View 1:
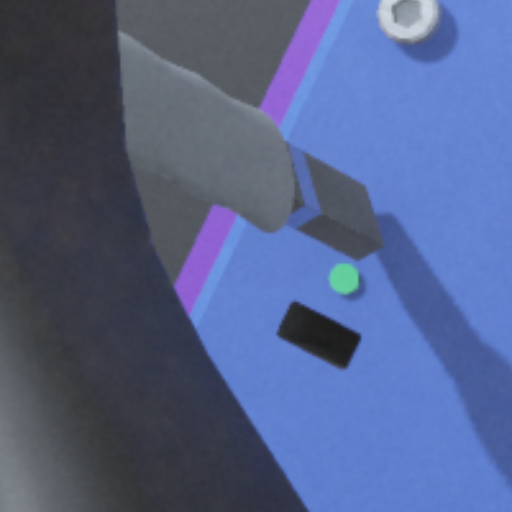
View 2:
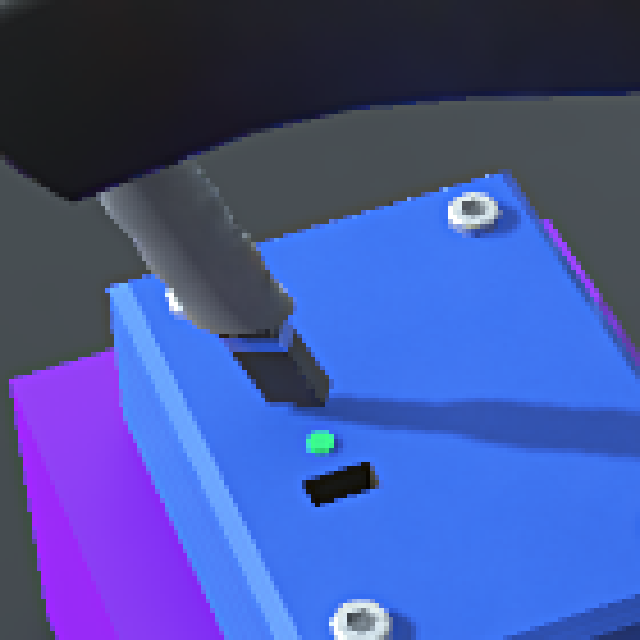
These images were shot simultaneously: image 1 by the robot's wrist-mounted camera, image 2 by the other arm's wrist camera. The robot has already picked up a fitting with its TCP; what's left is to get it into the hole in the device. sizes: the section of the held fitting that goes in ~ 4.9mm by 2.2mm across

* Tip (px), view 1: (362, 223)
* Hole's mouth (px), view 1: (318, 335)
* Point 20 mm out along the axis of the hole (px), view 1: (218, 309)
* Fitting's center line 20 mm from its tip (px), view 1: (173, 123)
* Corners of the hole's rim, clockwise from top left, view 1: (292, 299), (363, 335), (345, 372), (274, 335)
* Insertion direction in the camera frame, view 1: [0.42, 0.20, 0.89]
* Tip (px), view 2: (301, 394)
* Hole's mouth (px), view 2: (341, 483)
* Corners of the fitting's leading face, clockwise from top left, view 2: (276, 380), (333, 382), (325, 407), (268, 405)
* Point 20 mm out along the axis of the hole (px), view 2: (333, 291)
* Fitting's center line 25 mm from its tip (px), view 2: (158, 195)
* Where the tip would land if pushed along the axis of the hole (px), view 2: (301, 409)
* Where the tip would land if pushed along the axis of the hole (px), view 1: (369, 226)
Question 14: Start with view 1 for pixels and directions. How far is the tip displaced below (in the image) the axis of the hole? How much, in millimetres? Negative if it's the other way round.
-7.9
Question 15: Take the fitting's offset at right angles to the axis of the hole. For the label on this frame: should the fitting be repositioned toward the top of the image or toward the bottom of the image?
Bottom
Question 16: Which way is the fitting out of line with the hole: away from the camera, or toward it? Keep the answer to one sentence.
It is out of line toward the camera.
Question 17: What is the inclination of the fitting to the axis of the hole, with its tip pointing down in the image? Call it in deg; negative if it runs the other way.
4
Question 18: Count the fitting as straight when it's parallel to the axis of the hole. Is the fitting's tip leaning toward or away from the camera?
It's leaning toward the camera.
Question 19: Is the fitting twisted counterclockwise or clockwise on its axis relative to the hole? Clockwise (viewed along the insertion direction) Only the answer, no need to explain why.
Clockwise
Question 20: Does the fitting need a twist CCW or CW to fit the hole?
It needs a 40° twist CCW.
